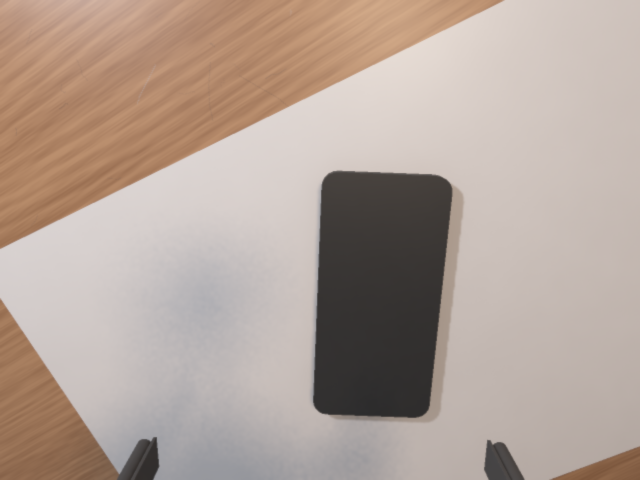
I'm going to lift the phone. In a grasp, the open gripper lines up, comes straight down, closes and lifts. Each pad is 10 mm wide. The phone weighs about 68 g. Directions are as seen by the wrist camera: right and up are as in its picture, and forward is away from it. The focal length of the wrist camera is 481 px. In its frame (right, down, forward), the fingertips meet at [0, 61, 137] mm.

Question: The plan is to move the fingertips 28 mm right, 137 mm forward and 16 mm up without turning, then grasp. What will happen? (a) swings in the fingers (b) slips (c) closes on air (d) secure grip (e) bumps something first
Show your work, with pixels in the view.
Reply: Open fingertips: [287, 317] and [451, 318]
Their height above the table: 6 mm
Way in: clear.
The fingers overlap it by 3 mm from their tips.
Width at the pads: 69 mm
Once gripped, the pads press on it head-on.
Weight: about 68 g
Center of mass: [377, 300], 10 mm horizontally from the middle of where it's gripped
The pads can hold that.
Answer: d

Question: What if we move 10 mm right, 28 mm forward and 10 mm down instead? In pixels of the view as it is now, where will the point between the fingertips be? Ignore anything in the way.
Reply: [350, 447]
